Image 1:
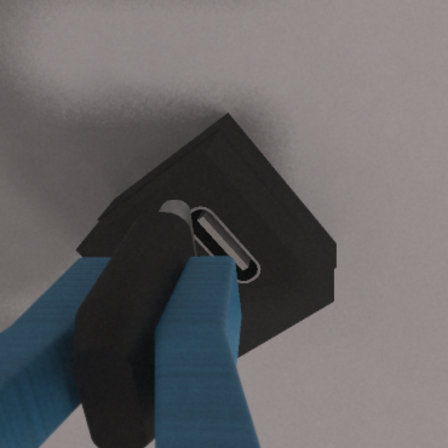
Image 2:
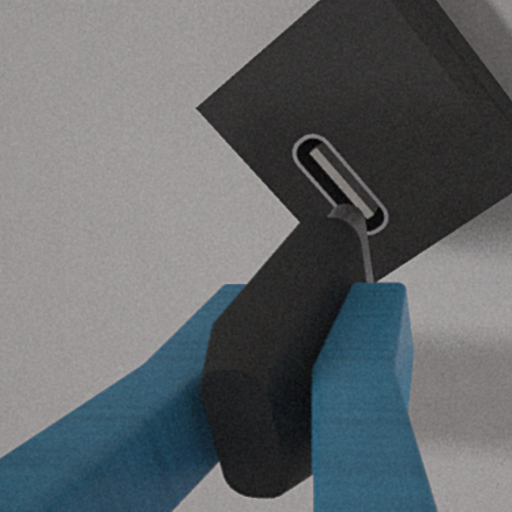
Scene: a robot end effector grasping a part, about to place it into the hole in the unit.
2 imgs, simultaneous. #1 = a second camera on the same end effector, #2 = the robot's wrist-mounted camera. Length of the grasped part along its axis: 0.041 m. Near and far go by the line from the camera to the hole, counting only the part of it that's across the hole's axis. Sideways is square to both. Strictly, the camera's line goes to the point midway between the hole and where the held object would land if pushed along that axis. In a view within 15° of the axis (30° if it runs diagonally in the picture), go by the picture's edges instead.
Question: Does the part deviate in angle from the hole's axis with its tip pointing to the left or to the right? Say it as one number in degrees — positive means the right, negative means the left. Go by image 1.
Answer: -1.3

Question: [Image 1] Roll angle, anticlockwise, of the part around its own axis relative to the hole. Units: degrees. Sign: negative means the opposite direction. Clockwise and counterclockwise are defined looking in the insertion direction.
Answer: -34.1

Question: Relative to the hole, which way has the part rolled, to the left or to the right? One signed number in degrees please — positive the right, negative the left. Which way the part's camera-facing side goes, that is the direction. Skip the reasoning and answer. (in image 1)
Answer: 34.1

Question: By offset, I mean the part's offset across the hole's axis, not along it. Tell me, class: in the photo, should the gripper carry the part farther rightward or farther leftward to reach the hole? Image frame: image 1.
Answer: It should carry it farther rightward.

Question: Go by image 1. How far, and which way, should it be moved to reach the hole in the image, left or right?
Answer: 7.9 mm right

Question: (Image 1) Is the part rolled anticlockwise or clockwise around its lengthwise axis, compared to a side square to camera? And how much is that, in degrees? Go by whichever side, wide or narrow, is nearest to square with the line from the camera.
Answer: 28.6 degrees anticlockwise

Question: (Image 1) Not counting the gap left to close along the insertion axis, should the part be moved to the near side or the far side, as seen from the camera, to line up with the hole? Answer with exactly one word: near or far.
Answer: far

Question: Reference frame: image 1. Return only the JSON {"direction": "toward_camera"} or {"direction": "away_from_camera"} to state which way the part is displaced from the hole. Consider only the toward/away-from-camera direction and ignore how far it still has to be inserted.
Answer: {"direction": "toward_camera"}
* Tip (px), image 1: [181, 244]
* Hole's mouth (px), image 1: [222, 246]
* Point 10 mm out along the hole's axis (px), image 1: [213, 270]
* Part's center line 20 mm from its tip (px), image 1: [154, 306]
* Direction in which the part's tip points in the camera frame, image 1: [0.04, -0.41, 0.91]
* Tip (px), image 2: [354, 258]
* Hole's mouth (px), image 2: [341, 185]
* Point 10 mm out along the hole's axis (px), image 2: [323, 208]
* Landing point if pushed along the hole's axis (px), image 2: [373, 224]
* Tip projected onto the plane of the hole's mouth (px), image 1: [196, 215]

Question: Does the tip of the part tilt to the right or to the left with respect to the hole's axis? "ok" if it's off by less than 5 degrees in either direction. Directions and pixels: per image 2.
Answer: ok
